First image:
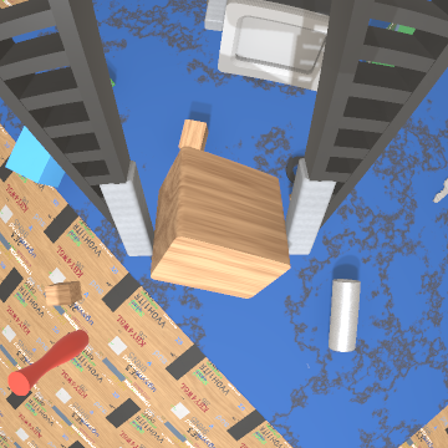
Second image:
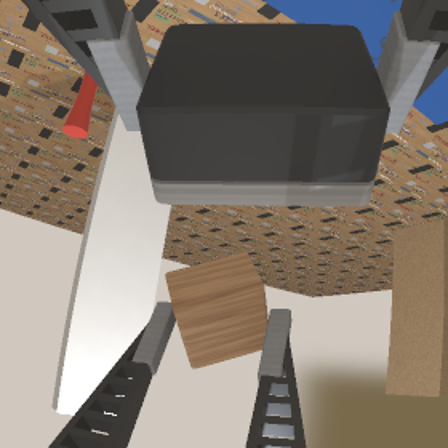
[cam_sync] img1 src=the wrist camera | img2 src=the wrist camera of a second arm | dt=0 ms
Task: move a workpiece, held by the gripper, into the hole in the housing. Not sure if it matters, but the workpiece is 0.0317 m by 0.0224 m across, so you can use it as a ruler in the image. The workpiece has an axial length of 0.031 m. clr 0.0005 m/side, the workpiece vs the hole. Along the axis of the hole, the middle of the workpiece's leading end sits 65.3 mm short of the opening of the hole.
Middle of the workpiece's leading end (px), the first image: [217, 185]
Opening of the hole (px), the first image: [279, 49]
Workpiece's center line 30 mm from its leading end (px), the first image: [219, 269]
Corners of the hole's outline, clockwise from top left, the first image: [242, 18], [328, 38], [311, 78], [234, 62]
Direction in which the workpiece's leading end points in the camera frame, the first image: [0.02, -0.91, 0.42]
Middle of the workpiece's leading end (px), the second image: [212, 281]
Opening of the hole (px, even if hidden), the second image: [263, 148]
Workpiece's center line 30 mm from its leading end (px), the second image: [224, 336]
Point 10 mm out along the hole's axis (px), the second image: [262, 179]
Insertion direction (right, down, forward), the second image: [-0.03, -0.71, -0.71]
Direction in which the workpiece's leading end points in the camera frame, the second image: [-0.12, -0.84, -0.52]
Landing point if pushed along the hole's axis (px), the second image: [194, 131]
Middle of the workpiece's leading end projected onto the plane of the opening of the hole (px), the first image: [235, 53]
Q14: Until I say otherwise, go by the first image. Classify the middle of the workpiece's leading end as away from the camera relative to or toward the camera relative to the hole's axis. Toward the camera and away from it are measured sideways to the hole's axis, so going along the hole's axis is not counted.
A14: Away
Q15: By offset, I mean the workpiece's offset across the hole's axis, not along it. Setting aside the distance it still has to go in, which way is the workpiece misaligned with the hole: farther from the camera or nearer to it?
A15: Farther
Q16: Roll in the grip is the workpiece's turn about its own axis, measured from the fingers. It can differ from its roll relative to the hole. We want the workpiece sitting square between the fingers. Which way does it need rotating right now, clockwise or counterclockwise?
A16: It needs rotating counterclockwise, by 26°.
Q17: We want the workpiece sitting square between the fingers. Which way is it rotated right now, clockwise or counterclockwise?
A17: Right now it's rotated clockwise, by 26°.
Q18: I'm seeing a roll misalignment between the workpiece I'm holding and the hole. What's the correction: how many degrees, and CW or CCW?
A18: 19° CCW
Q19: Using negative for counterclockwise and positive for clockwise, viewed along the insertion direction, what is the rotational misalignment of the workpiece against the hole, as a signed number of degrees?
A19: +19°
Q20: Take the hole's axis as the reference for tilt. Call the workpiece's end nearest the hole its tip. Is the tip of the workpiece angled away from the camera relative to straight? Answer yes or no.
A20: yes
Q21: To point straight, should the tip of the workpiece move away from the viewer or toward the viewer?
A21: toward
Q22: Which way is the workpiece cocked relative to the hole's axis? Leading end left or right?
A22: Left
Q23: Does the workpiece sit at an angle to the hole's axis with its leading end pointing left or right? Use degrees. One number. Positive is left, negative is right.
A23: +7
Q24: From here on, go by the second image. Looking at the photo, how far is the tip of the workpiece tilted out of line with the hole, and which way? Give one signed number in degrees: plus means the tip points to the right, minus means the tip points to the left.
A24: -4°
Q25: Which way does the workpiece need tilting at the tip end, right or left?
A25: Right
